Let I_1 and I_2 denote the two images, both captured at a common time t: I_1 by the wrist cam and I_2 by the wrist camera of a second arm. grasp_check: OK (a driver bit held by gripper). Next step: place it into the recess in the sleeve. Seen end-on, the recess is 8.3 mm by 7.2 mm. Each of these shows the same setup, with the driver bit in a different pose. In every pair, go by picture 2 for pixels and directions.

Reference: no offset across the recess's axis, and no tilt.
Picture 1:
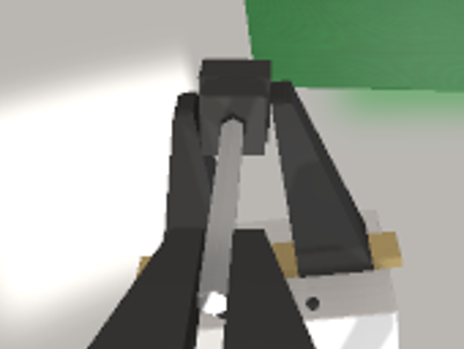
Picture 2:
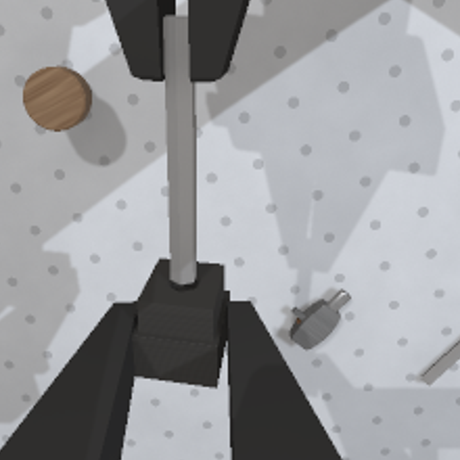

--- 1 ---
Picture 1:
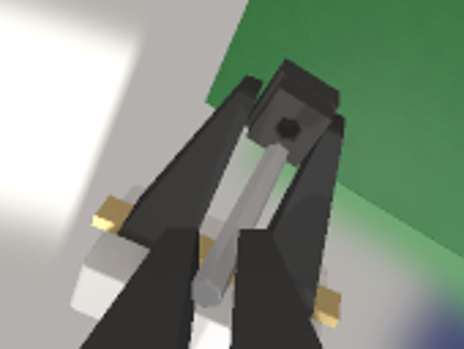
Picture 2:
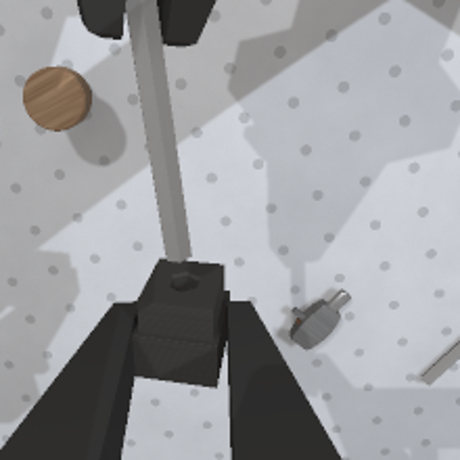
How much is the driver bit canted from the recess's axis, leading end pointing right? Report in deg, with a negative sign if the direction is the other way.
6
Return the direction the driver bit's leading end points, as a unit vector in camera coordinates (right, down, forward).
[0.10, 0.93, 0.36]

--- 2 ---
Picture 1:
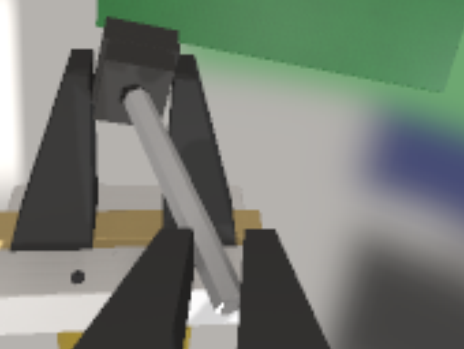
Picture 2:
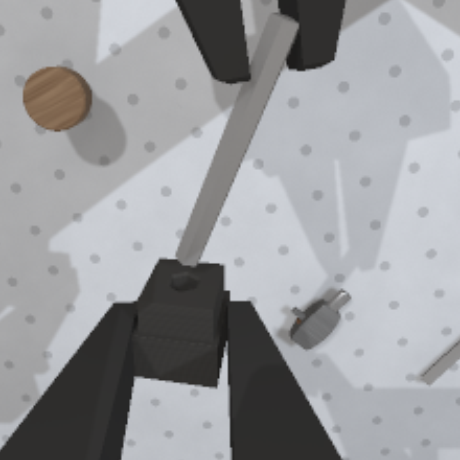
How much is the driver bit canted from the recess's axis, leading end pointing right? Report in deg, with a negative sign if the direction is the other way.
-18
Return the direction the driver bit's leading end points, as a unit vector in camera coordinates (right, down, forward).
[-0.33, 0.82, 0.47]
